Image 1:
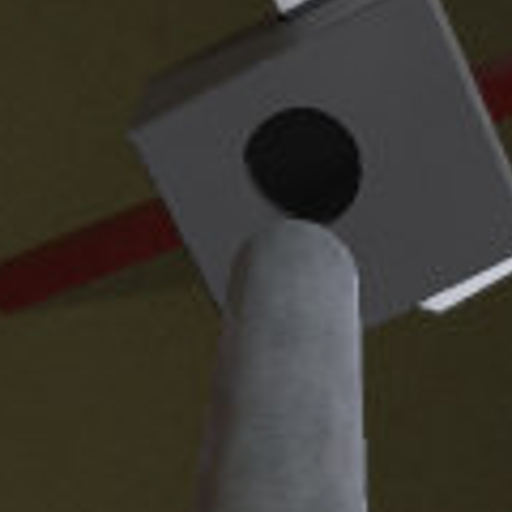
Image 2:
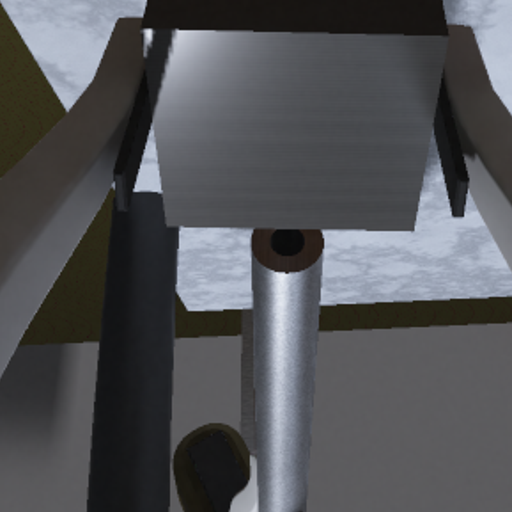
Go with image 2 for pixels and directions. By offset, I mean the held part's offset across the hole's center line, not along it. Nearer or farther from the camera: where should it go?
nearer
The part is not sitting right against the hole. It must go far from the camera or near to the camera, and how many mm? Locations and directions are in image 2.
Near to the camera, by 2.1 mm.
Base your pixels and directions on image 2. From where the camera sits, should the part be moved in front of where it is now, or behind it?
in front
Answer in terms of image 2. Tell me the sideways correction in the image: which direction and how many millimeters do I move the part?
Left, 3.7 mm
